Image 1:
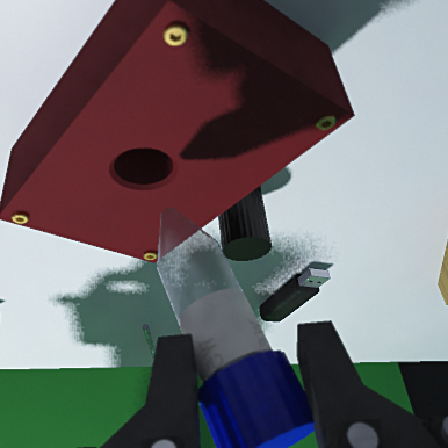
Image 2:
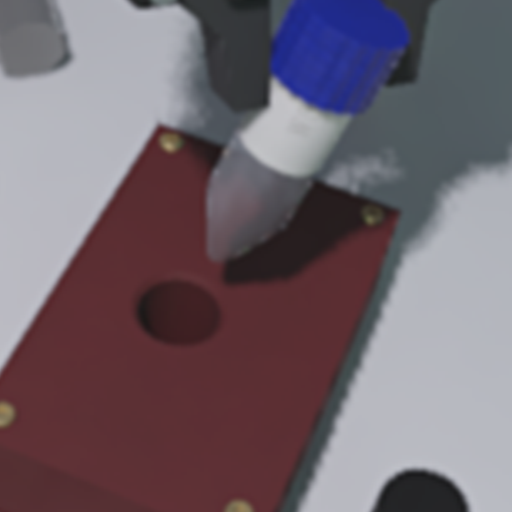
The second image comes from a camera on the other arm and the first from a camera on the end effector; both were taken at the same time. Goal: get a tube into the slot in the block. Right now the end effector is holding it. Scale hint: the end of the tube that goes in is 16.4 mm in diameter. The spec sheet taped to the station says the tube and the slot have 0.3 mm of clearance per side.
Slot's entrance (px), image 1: [143, 170]
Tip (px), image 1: [168, 212]
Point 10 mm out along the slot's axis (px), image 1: [144, 199]
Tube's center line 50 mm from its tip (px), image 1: [251, 398]
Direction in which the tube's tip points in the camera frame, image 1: [-0.37, -0.71, 0.60]
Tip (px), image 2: [217, 255]
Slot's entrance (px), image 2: [179, 308]
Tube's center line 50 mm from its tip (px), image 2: [330, 55]
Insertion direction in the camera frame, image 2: [-0.03, 0.58, 0.81]
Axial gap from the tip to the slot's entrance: 14.7 mm
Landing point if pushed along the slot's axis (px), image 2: [209, 303]
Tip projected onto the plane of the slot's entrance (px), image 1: [166, 168]
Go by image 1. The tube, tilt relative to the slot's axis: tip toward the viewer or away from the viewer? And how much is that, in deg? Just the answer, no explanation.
Away, 3.0°
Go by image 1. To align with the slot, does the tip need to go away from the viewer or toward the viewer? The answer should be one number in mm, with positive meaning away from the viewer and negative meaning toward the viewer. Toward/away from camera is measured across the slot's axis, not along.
+0.4
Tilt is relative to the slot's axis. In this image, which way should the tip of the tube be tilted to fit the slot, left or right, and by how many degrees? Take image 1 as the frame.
Right, 17.7 degrees
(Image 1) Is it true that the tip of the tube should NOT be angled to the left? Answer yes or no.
yes
